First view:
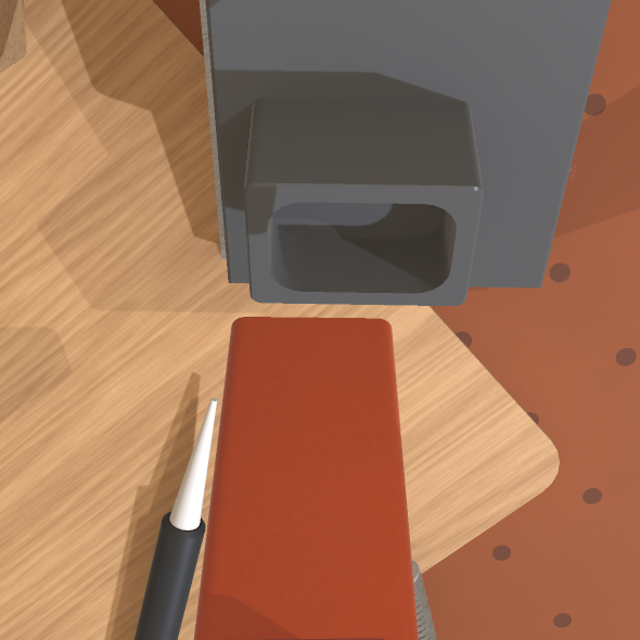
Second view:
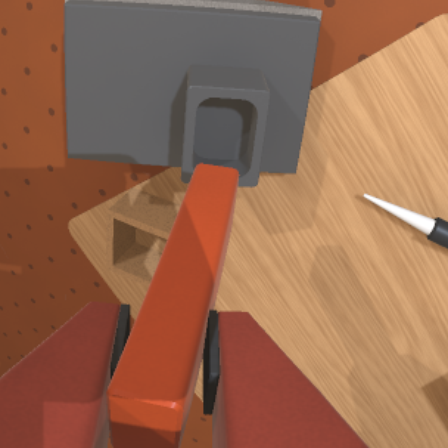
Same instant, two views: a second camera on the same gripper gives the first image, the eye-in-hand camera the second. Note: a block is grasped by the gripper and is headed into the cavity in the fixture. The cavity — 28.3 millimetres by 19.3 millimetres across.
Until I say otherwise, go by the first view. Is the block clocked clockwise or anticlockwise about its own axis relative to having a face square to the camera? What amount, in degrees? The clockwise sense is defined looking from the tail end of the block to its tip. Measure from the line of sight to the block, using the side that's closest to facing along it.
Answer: 0°
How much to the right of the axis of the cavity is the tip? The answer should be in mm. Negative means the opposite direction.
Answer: -7.1
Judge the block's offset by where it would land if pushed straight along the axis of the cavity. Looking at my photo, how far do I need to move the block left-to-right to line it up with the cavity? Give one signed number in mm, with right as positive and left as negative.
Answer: +7.1 mm
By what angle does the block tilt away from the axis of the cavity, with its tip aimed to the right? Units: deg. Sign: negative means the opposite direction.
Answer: -1
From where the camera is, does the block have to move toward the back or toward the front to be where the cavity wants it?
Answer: back
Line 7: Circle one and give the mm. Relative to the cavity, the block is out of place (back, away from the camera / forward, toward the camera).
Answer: Forward, toward the camera, 3.2 mm
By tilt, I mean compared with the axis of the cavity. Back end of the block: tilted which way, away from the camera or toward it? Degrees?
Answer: Toward the camera, 10°
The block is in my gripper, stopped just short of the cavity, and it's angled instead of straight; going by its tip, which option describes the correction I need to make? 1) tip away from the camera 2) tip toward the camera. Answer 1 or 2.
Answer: 2
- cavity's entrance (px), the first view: (360, 249)
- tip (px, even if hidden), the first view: (311, 349)
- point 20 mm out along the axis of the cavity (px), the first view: (363, 351)
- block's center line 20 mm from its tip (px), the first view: (309, 460)
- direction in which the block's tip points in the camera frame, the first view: [0.01, -0.57, 0.82]
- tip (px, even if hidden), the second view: (214, 197)
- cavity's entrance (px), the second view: (224, 139)
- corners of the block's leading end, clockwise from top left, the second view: (198, 163), (237, 169), (229, 227), (193, 222)
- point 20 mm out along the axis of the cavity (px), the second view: (227, 172)
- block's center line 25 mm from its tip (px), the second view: (198, 251)
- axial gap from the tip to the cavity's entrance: 22.2 mm
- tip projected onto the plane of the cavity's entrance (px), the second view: (212, 158)
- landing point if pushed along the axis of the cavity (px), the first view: (314, 234)
